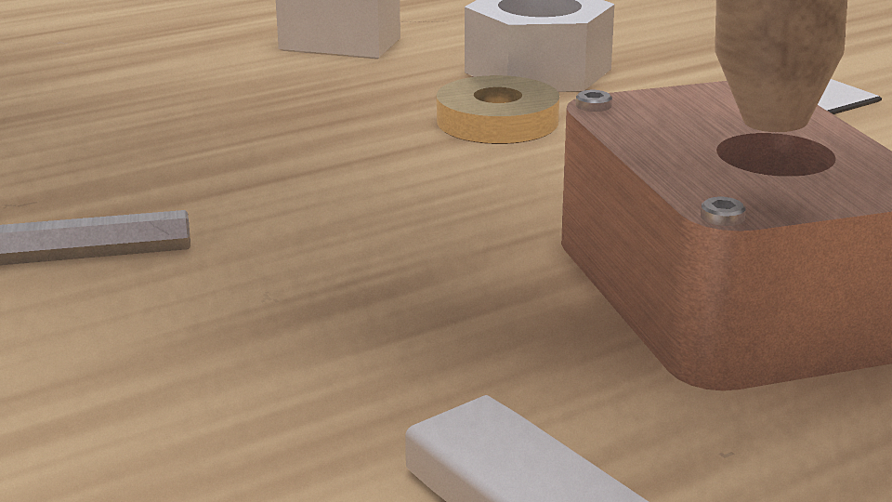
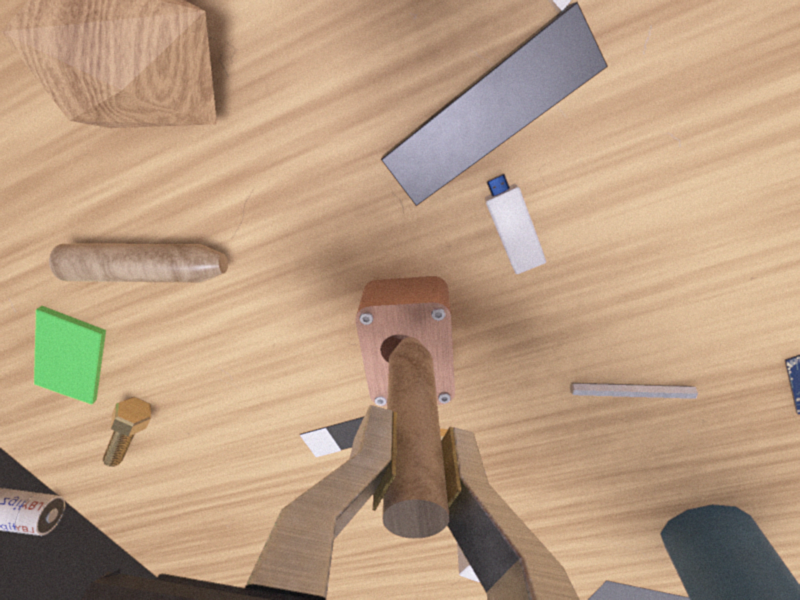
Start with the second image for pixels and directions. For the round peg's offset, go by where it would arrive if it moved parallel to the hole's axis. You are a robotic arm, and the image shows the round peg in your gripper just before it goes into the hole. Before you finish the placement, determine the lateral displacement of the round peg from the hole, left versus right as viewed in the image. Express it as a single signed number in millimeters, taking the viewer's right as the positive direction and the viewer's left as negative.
+5 mm
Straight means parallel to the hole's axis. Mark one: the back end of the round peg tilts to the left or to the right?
right
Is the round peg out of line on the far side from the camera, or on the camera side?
On the camera side, 10 mm.
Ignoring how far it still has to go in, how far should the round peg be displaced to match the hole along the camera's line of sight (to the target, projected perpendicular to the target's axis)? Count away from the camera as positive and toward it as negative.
+10 mm
